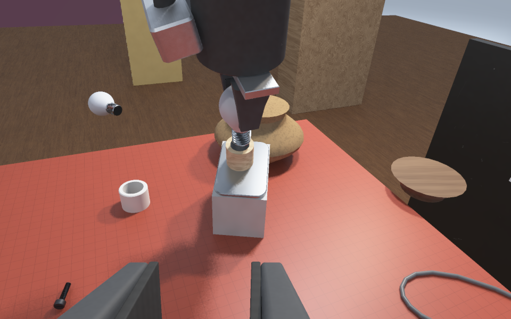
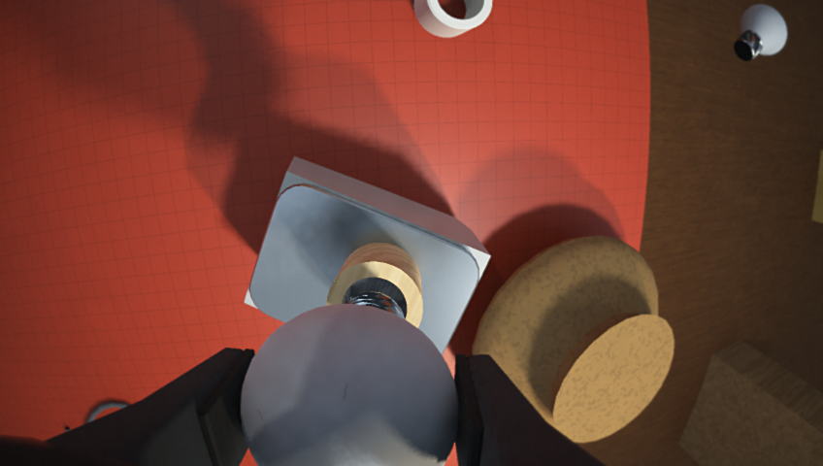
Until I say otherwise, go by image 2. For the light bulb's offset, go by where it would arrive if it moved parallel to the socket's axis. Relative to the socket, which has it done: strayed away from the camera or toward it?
away

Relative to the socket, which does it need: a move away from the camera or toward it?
toward
